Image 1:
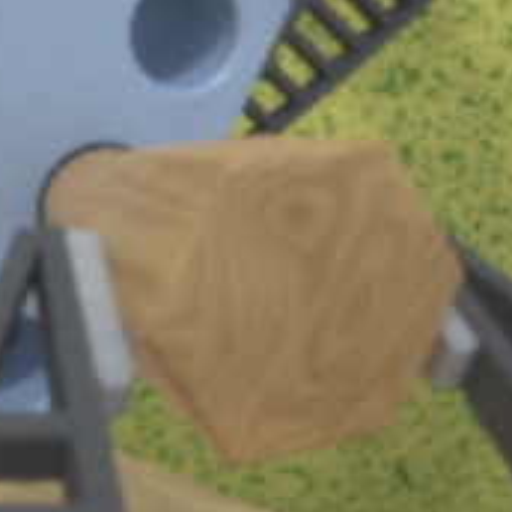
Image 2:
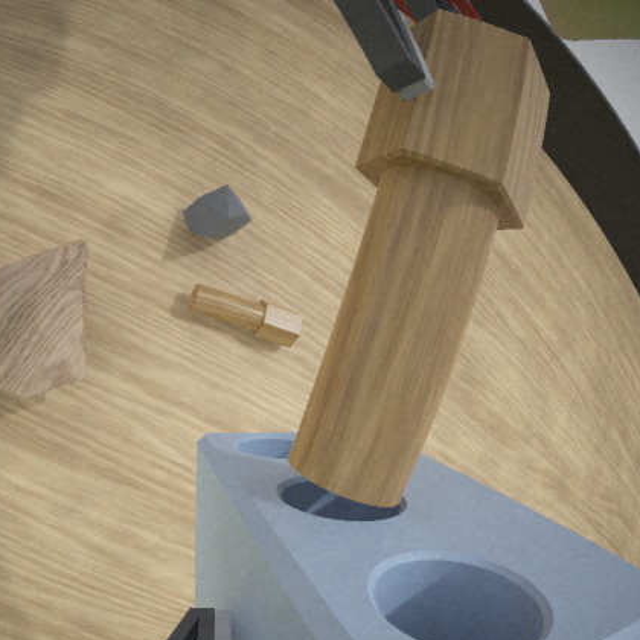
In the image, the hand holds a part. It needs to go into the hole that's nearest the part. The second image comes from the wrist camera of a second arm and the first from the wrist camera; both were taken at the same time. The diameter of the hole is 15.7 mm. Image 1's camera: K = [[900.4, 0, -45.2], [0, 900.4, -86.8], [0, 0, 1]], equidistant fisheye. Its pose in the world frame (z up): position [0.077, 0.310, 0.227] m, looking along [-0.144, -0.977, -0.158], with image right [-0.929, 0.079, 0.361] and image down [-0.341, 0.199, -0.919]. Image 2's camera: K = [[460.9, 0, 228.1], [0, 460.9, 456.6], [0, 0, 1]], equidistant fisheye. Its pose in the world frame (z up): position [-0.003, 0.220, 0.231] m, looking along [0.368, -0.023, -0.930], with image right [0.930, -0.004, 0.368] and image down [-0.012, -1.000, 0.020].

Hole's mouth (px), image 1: [98, 205]
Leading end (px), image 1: [105, 210]
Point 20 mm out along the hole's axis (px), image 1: [166, 257]
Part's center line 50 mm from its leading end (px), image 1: [255, 280]
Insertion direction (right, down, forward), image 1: [-0.22, 0.02, 0.98]
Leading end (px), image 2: [344, 477]
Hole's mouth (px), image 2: [342, 494]
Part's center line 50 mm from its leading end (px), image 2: [460, 117]
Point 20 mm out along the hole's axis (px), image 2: [357, 336]
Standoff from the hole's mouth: 2.3 mm
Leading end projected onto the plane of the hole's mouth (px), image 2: [342, 495]
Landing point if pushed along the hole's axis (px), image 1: [98, 205]
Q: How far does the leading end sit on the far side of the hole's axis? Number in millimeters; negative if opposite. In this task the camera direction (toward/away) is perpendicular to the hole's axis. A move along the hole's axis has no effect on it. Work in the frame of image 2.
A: 0.0
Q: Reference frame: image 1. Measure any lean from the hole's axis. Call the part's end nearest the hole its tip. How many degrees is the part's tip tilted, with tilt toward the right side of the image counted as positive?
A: 9°
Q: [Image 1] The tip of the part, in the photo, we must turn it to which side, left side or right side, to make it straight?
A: left
